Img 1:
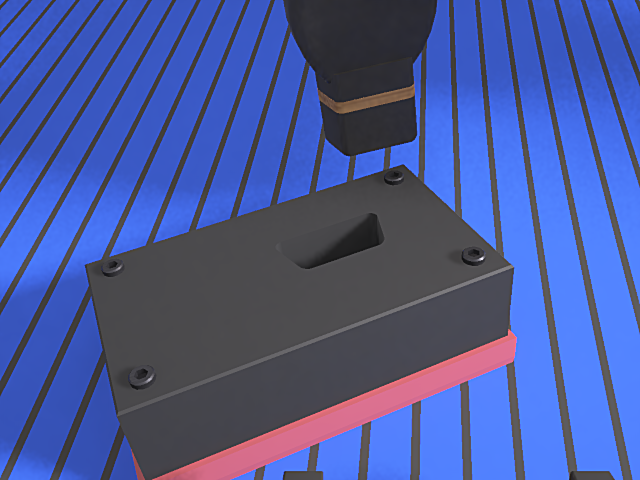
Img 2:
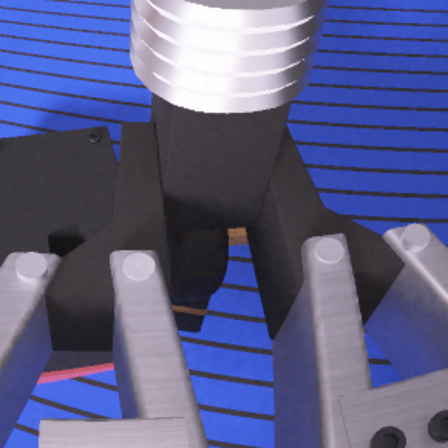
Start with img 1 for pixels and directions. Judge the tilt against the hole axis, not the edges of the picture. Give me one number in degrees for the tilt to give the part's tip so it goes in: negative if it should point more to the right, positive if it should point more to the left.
+3°

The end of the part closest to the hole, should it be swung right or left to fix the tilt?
It should be swung left.

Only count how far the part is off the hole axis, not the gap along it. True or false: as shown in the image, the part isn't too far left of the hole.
True

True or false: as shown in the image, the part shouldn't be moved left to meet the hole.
False

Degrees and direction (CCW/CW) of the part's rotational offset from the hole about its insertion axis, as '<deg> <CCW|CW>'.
11 CW

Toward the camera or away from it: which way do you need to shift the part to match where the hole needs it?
Toward
